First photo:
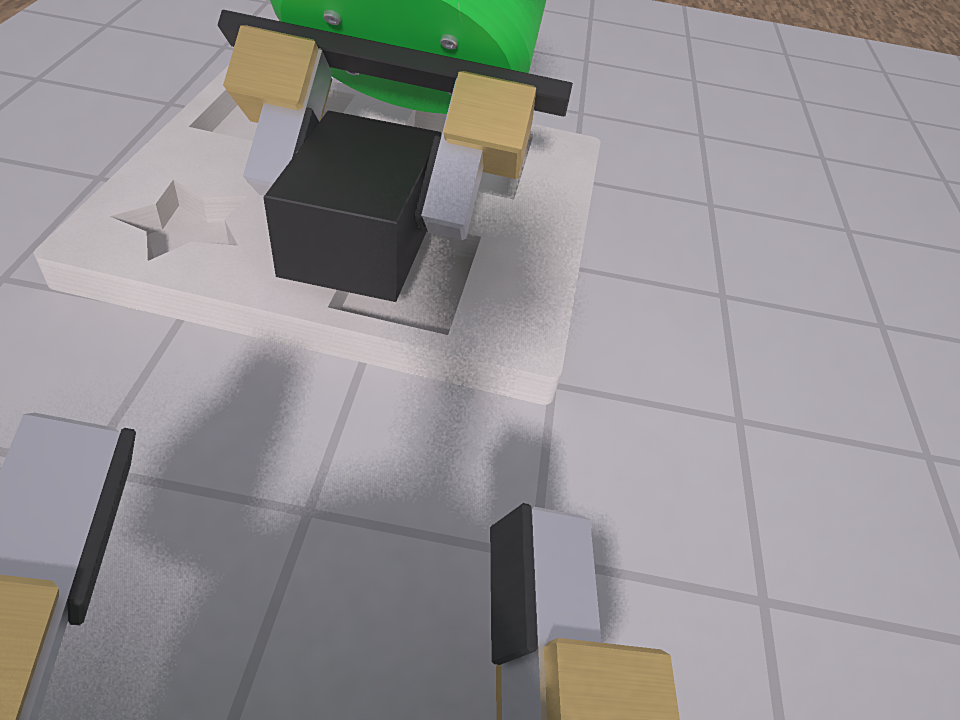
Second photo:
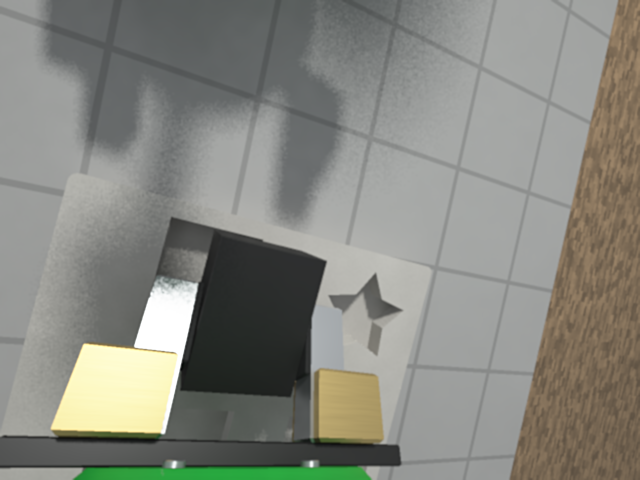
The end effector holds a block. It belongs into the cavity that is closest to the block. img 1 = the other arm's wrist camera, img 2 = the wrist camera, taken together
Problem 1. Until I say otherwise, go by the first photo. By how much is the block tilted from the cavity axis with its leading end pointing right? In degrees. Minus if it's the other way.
1.4

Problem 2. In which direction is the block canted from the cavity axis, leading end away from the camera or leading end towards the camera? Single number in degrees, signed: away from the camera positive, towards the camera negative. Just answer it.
-0.4

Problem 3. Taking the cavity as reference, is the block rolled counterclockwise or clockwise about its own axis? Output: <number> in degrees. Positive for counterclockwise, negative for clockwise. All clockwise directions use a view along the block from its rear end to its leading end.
0.0

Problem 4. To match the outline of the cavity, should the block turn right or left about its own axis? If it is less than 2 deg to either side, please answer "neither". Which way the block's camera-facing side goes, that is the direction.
neither

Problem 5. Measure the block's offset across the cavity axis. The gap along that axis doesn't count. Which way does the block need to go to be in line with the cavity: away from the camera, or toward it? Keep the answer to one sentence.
It needs to go toward the camera.

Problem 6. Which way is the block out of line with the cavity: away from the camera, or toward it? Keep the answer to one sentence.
It is out of line away from the camera.

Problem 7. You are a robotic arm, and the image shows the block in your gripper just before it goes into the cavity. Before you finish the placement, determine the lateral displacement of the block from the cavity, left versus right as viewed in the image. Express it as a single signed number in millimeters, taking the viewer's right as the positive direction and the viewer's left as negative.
-15.1 mm
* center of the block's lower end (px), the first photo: (362, 240)
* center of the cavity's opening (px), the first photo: (409, 269)
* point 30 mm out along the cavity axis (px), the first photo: (414, 189)
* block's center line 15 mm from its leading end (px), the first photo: (360, 200)
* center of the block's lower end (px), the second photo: (244, 299)
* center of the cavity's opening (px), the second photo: (203, 287)
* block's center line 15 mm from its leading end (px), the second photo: (251, 310)
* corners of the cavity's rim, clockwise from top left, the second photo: (170, 216), (263, 239), (233, 352), (138, 340)
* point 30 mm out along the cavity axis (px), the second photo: (205, 309)
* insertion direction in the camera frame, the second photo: [-0.35, -0.09, 0.93]
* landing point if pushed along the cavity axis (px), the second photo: (242, 294)
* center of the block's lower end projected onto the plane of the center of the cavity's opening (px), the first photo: (362, 258)

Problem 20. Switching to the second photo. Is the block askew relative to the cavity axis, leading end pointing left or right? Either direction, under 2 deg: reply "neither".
neither

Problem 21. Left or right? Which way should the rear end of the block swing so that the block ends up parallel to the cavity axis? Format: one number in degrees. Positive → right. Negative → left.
-1.4
